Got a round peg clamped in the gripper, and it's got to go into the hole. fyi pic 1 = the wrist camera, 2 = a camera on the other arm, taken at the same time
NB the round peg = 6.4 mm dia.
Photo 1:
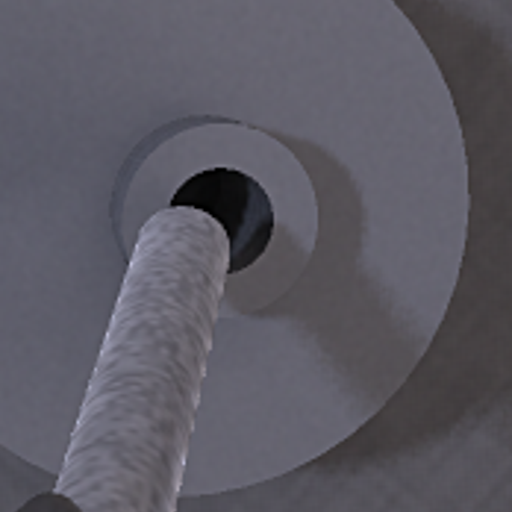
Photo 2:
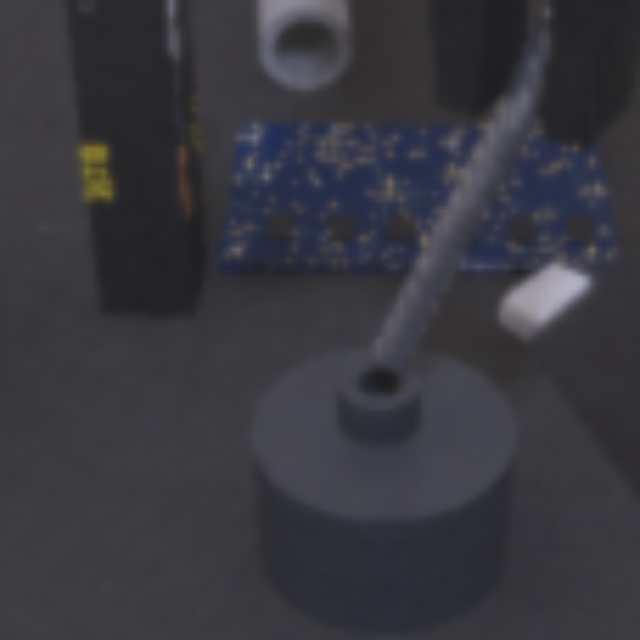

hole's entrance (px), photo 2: (379, 382)

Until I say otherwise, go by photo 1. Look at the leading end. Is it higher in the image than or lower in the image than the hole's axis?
lower

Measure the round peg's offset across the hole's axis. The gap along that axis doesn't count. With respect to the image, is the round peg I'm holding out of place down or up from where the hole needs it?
down

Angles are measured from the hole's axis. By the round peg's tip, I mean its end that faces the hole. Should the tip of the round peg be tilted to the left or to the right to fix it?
The tip should be tilted to the left.

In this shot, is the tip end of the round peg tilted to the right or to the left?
It's tilted to the right.

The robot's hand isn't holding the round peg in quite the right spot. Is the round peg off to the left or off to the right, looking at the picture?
It's off to the left.

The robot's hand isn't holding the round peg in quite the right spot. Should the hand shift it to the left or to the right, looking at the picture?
It should shift it to the right.
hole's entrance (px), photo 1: (220, 221)
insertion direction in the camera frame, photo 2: [0.02, 0.81, 0.58]
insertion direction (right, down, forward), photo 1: [-0.02, -0.15, 0.99]
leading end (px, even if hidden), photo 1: (184, 245)

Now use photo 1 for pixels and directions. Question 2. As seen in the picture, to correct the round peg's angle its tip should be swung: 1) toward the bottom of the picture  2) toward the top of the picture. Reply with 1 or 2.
1
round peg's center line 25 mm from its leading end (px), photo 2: (444, 252)
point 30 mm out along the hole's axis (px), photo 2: (380, 238)
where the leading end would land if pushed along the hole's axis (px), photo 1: (168, 230)
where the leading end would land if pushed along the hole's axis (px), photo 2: (389, 395)
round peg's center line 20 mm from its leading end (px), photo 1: (147, 381)
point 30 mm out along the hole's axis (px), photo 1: (299, 283)
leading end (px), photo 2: (390, 354)
